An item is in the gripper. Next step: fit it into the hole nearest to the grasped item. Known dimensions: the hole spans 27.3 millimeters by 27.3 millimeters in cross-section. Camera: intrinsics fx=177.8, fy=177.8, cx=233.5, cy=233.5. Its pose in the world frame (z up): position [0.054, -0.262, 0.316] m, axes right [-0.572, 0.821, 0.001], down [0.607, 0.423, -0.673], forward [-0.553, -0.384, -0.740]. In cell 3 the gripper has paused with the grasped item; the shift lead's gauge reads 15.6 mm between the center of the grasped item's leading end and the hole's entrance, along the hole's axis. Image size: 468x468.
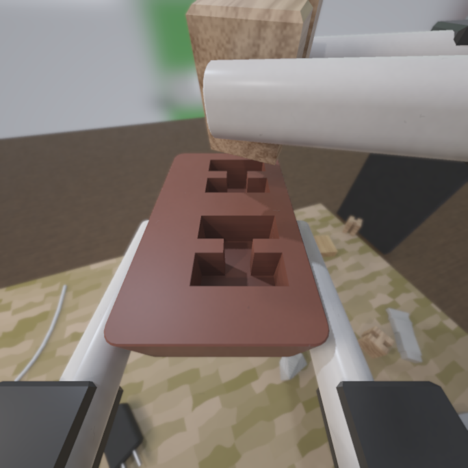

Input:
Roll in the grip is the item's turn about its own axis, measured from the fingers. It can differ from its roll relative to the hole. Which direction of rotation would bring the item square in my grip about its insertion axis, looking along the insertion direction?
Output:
Counterclockwise
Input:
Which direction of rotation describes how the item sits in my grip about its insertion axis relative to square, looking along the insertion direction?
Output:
Clockwise
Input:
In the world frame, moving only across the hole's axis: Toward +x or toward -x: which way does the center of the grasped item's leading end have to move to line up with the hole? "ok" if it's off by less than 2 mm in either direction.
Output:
+x
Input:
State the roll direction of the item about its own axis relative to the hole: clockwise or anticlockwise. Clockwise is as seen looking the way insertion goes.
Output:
Clockwise
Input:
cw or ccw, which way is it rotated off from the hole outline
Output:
cw
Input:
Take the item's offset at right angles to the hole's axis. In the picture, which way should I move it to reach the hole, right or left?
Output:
left
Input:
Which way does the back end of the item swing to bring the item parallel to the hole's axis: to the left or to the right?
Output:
Right
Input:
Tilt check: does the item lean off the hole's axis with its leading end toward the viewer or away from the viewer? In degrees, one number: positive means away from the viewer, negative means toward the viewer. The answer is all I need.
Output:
13.2
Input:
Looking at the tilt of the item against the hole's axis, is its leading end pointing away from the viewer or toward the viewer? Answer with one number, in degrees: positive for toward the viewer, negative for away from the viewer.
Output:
-13.2
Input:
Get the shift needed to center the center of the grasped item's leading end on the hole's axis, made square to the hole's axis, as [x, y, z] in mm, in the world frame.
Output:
[4.4, -4.5, -0.1]
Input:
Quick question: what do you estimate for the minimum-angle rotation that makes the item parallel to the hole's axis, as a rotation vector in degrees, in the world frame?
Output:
[5, -12, 0]
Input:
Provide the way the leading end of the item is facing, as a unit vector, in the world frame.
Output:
[-0.26, -0.12, -0.96]
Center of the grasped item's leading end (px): (253, 138)
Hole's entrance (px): (237, 174)
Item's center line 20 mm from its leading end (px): (256, 77)
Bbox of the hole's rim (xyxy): [205, 159, 269, 192]
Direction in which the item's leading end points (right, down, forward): [0.05, 0.44, 0.90]
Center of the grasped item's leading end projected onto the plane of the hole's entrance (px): (250, 173)
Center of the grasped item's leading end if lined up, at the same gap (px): (237, 139)
